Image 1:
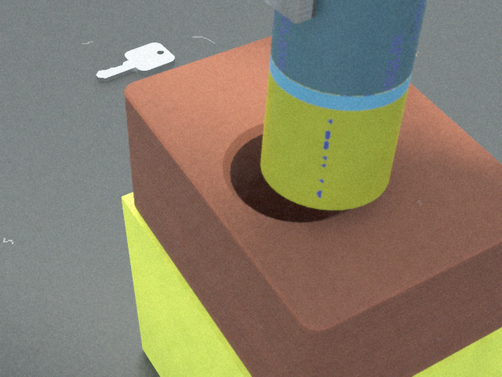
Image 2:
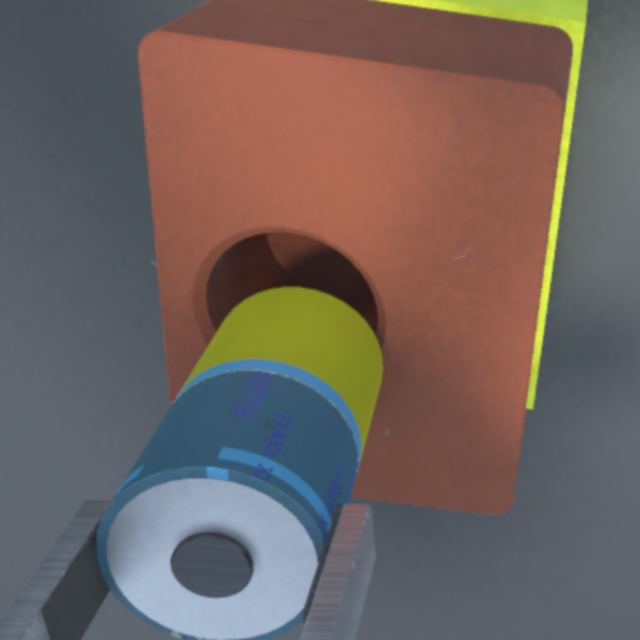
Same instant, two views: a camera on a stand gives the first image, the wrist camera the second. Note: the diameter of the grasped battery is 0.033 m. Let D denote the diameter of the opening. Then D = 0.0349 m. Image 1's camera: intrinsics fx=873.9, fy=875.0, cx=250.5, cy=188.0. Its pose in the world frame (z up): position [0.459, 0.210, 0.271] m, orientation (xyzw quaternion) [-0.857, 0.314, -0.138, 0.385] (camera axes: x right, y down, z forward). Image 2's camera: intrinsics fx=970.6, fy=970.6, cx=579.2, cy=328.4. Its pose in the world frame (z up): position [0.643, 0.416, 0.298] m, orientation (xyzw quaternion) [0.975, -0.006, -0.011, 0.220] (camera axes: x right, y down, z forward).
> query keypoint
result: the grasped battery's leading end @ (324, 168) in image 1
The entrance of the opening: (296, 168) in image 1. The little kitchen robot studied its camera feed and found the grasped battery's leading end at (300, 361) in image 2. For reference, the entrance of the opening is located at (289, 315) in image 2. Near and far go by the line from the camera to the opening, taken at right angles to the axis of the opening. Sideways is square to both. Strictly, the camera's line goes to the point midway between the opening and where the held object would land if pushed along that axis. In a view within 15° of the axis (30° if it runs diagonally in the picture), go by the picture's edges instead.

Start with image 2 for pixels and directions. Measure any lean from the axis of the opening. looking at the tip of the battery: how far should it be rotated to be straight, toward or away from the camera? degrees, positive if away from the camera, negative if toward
-5.2°

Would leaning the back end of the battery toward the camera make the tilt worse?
Yes

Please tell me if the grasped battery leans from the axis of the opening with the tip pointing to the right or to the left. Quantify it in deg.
left, 2.2°

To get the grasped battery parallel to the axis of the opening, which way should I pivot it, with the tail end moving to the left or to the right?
left

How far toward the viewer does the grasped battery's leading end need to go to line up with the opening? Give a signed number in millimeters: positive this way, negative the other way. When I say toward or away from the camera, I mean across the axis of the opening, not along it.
5

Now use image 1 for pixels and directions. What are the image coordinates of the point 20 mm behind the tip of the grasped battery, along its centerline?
(334, 103)

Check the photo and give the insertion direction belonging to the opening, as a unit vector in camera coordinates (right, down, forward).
[-0.03, 0.70, 0.71]

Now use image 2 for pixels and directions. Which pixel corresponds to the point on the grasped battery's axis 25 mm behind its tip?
(271, 428)

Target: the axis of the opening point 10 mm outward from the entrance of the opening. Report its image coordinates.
(274, 340)

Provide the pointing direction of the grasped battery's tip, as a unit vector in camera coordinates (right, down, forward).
[-0.05, -0.45, 0.89]

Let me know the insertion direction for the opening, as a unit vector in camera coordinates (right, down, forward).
[0.03, -0.50, 0.87]

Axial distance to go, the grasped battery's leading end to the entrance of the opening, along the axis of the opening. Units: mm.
5 mm

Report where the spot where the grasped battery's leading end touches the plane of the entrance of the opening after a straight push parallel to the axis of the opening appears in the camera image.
(306, 349)

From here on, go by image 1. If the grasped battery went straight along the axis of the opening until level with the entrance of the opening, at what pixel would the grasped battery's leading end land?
(323, 181)

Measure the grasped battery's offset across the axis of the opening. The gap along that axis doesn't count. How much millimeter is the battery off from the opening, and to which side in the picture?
7 mm to the right
